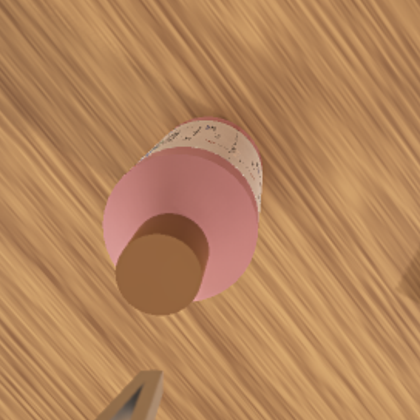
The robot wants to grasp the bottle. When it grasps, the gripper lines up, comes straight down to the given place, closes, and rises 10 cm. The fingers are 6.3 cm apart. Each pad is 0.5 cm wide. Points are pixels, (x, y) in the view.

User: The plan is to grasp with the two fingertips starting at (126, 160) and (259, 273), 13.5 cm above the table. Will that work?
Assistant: No
